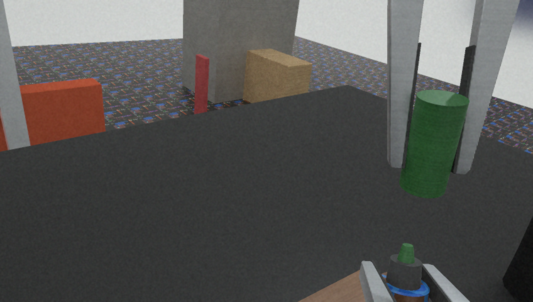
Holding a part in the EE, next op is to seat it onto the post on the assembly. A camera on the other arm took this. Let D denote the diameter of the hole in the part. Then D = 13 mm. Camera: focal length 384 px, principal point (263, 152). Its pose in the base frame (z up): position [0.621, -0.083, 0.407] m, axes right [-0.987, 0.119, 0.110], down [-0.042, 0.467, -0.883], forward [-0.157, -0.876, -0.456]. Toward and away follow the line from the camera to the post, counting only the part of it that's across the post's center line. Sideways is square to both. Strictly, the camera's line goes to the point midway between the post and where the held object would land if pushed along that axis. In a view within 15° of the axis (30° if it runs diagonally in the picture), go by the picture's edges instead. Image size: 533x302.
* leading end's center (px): (421, 186)
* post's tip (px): (407, 245)
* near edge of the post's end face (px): (407, 246)
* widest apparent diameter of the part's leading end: 47 px
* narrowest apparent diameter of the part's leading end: 21 px
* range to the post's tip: 15.3 cm
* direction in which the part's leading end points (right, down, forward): [-0.01, 0.89, 0.46]
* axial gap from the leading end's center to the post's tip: 21.8 mm
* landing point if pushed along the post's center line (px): (413, 244)
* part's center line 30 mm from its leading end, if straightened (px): (432, 102)
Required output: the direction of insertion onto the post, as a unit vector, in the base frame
[0.01, 0.33, -0.94]
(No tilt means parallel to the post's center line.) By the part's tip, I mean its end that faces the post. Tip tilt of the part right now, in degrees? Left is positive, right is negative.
+5°
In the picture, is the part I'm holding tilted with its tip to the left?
Yes
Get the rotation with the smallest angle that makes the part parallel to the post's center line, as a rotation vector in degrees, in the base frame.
[19, -6, -2]
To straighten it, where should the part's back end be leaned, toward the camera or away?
It should be leaned away from the camera.
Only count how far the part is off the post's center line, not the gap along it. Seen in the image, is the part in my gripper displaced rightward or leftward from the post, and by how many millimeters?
Rightward, 2.0 mm
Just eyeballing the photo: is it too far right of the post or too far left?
It's too far right.
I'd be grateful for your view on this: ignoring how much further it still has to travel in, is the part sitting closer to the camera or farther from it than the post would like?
farther
